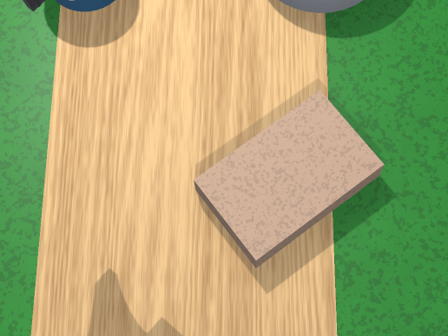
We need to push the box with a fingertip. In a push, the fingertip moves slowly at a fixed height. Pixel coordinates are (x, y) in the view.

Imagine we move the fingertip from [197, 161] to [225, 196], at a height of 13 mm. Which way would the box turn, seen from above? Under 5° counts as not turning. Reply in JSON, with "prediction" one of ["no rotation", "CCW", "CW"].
{"prediction": "CCW"}

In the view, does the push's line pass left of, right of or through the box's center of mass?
Left of it

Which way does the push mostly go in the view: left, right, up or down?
down
